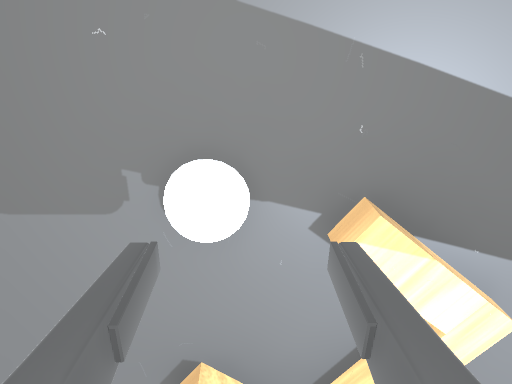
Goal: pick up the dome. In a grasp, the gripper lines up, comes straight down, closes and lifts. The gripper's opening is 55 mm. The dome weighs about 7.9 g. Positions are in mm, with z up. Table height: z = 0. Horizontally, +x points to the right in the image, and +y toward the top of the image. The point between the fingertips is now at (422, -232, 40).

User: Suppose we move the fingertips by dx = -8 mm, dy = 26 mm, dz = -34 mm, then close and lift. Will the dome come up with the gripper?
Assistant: No
